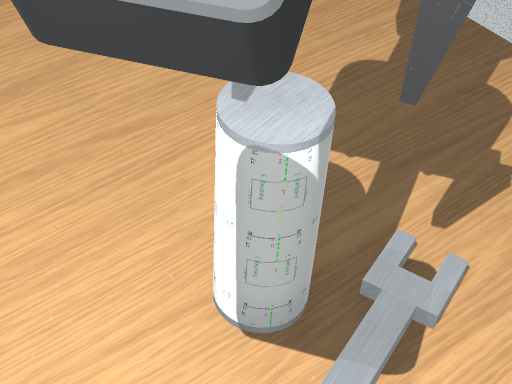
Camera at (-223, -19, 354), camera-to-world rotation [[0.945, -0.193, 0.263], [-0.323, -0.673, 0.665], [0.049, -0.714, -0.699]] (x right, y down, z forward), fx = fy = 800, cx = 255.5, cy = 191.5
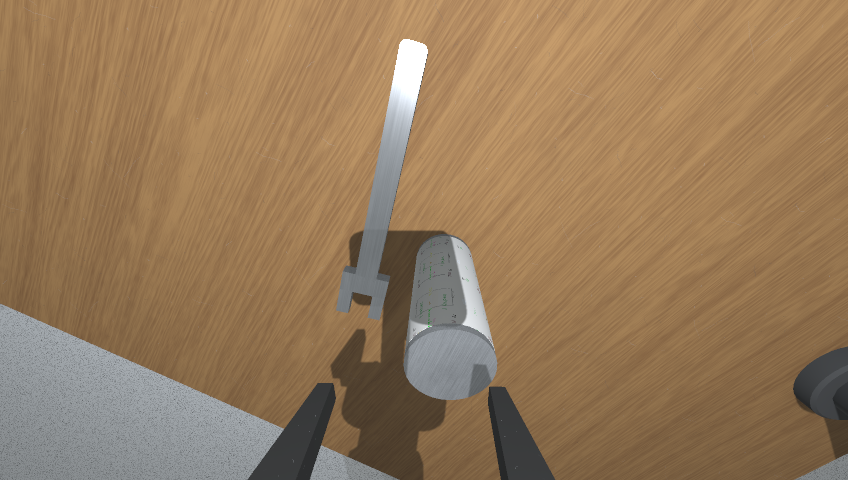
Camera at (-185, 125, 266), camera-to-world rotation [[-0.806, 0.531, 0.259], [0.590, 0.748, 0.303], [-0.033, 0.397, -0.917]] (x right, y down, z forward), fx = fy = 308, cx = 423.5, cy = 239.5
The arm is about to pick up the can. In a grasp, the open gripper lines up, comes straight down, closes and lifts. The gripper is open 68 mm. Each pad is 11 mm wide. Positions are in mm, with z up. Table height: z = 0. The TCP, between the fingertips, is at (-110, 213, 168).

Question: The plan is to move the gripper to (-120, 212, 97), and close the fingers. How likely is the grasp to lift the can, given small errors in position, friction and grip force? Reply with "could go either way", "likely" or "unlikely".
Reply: unlikely
